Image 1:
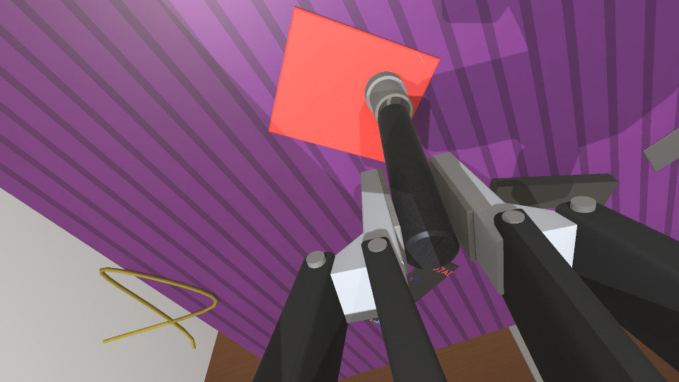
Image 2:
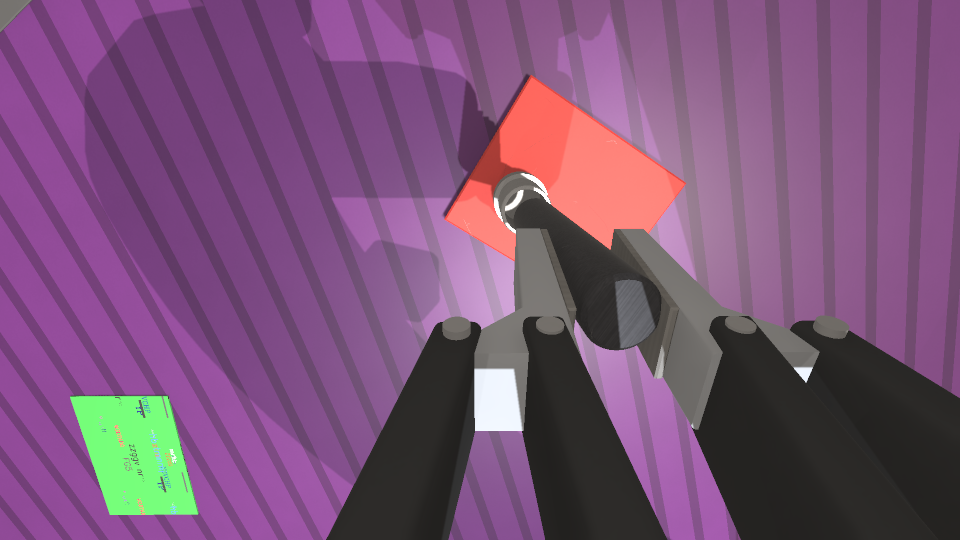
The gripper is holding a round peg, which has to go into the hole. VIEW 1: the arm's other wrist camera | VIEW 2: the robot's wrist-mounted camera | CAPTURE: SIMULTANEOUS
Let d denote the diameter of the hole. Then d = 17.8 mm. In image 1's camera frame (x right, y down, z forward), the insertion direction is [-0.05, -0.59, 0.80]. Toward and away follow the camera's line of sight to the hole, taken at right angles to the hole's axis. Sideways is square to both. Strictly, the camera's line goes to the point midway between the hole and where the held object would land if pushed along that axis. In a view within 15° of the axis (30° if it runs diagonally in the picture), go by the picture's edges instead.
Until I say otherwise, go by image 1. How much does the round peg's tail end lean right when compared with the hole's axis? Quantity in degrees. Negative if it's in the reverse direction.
-3.6
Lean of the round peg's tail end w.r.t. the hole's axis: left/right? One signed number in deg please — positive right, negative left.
-3.6
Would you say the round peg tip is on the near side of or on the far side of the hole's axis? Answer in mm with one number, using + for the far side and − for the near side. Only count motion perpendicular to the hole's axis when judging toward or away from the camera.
-1.7
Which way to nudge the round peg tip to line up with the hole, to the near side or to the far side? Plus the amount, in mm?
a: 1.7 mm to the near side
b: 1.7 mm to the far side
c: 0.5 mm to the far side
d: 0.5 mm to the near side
b
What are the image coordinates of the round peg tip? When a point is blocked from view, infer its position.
[393, 118]
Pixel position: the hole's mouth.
[394, 112]
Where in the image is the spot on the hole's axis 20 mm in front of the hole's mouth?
[401, 128]
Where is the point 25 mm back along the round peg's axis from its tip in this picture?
[399, 141]
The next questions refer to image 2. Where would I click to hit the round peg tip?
[534, 219]
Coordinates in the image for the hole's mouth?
[526, 211]
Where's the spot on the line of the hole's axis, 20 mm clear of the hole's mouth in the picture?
[532, 221]
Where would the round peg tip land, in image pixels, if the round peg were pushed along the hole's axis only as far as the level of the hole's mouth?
[531, 214]
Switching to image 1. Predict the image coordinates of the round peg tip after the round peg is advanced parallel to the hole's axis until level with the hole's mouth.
[390, 111]
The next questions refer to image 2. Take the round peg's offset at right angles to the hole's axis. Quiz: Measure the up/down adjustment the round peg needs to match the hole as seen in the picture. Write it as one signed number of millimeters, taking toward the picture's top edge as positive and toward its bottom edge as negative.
+1.2 mm
